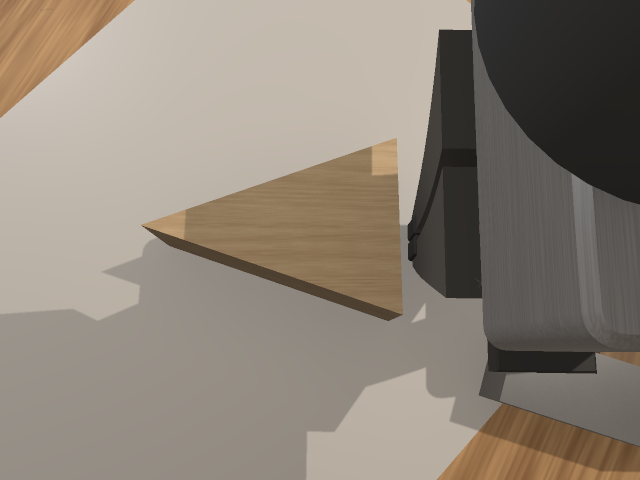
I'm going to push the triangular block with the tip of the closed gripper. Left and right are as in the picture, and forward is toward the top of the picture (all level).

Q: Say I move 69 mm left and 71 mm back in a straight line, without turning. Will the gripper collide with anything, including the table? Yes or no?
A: Yes
